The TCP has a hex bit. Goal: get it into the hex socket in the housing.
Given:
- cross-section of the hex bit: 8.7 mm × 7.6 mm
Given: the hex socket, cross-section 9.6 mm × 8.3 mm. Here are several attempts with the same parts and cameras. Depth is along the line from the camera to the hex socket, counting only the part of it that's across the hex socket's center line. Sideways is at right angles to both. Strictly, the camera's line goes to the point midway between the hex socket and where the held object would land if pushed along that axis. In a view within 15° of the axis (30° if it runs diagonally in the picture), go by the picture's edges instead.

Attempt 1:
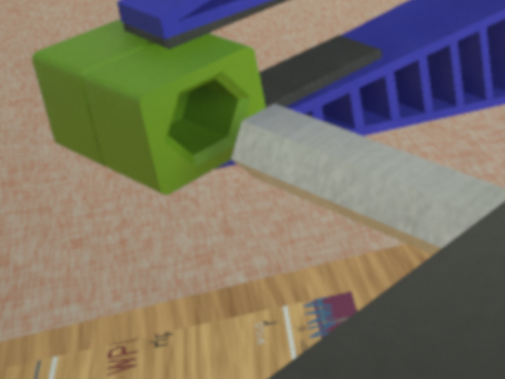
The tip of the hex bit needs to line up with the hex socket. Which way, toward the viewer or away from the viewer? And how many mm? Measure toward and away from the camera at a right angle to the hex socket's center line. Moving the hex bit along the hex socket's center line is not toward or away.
0.0 mm
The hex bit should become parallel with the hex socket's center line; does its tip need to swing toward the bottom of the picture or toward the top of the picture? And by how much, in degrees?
0°

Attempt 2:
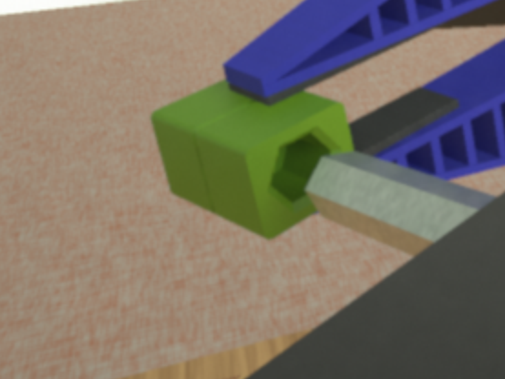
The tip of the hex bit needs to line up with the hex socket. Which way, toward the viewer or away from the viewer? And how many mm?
Away, 2.2 mm
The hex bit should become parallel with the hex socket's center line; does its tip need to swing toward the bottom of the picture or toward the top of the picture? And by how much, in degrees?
Up, 1°

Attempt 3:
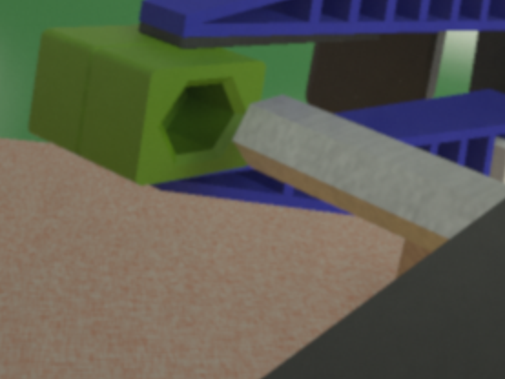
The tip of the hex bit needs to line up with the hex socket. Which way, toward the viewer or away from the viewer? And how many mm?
Toward, 1.2 mm
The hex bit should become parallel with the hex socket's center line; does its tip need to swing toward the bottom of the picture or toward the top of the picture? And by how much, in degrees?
Down, 1°

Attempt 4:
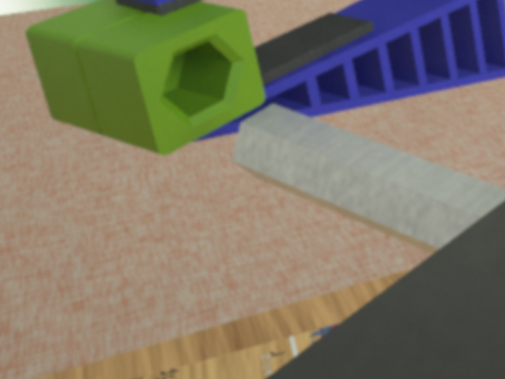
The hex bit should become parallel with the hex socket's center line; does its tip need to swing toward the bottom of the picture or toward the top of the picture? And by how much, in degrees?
Down, 4°

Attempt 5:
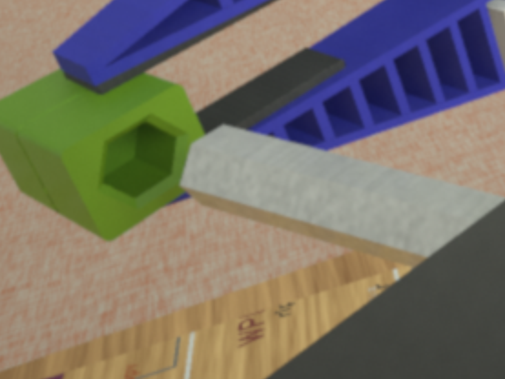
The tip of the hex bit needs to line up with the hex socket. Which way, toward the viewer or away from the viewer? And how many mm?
Away, 4.2 mm
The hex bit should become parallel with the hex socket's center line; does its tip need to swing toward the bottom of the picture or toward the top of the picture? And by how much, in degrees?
Up, 6°

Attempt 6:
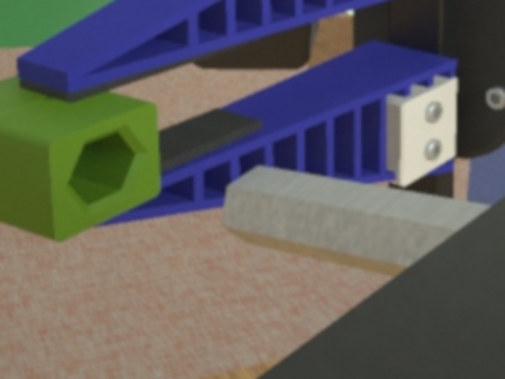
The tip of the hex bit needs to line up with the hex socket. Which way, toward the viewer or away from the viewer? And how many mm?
Away, 3.9 mm
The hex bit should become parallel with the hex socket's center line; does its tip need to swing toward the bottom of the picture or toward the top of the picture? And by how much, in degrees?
Up, 3°

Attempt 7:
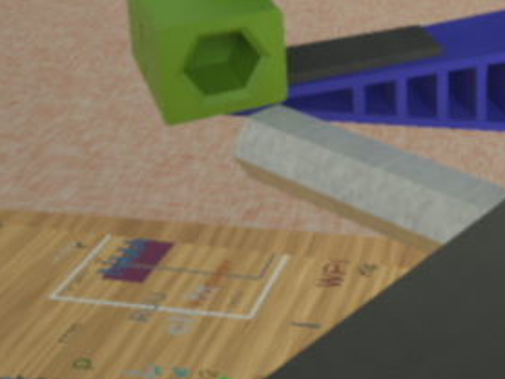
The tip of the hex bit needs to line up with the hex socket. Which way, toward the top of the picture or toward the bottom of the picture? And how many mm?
Up, 2.2 mm
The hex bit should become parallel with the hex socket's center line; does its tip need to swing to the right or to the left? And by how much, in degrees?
Right, 23°

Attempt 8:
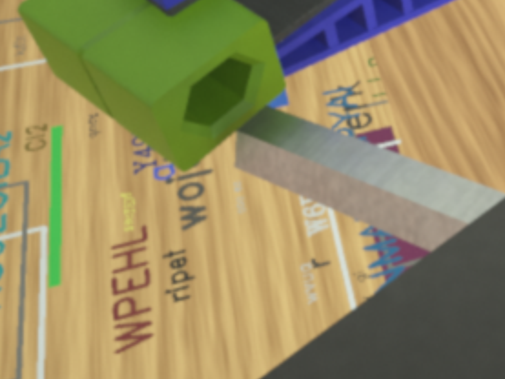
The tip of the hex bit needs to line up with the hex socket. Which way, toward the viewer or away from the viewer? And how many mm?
Toward, 5.0 mm
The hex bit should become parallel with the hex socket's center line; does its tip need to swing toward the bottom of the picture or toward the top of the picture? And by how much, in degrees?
Up, 9°
